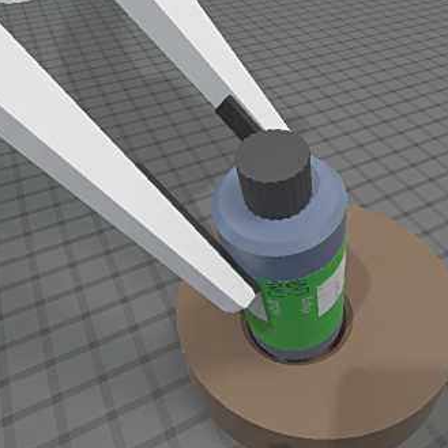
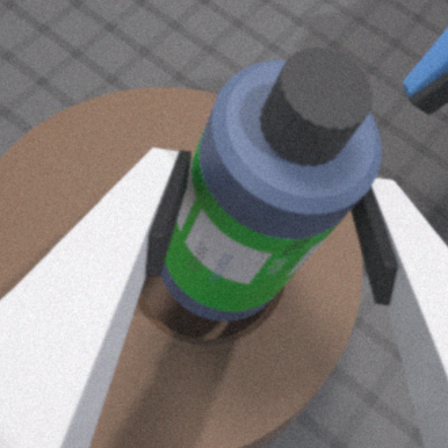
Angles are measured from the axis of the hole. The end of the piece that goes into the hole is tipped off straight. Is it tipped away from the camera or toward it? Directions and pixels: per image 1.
away
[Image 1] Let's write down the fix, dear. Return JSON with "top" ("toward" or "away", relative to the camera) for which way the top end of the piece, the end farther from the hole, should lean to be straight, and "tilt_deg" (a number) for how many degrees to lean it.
{"top": "away", "tilt_deg": 9}
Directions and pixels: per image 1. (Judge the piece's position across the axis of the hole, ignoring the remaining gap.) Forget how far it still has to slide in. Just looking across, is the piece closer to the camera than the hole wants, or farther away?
closer
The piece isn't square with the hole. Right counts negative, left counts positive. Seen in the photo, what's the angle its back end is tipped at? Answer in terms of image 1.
4°
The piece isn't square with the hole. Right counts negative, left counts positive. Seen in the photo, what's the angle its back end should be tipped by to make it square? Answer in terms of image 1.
-4°
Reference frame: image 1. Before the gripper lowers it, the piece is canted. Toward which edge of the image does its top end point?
Left
